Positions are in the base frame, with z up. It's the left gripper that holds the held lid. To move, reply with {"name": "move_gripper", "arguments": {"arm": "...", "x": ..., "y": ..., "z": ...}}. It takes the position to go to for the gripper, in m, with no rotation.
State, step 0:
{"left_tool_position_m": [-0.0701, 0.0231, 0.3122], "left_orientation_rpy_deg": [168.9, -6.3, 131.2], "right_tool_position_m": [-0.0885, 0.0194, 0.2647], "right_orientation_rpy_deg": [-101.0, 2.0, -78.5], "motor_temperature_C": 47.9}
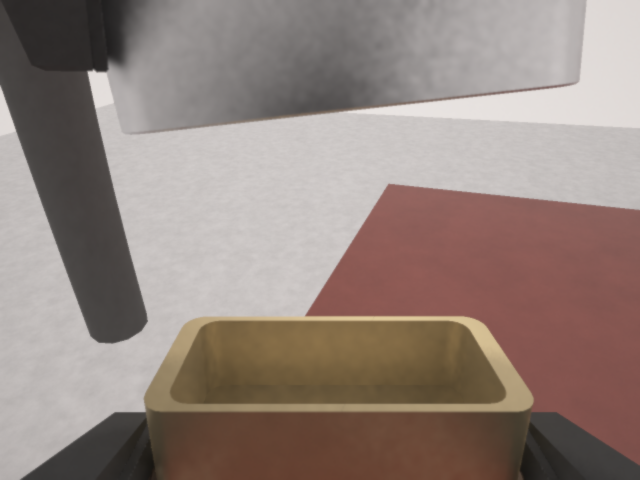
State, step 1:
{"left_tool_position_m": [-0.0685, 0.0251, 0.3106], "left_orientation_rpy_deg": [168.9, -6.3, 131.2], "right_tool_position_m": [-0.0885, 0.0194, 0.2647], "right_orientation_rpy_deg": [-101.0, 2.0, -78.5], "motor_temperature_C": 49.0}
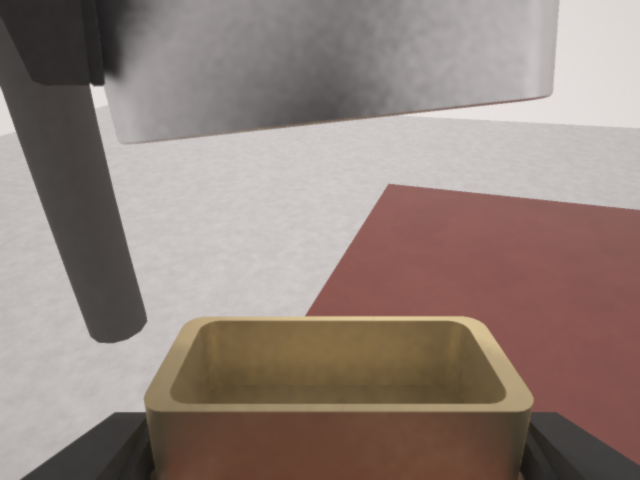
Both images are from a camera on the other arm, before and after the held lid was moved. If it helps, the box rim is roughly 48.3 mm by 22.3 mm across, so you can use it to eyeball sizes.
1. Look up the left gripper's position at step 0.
[-0.0701, 0.0231, 0.3122]
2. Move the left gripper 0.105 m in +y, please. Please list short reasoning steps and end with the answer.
Now at [-0.0685, 0.0251, 0.3106]
Move by [0.0000, 0.1050, 0.0000]
x: -0.0685 + 0.0000 = -0.0685
y: 0.0251 + 0.1050 = 0.1301
z: 0.3106 + 0.0000 = 0.3106
Answer: {"name": "move_gripper", "arguments": {"arm": "left", "x": -0.0685, "y": 0.1301, "z": 0.3106}}
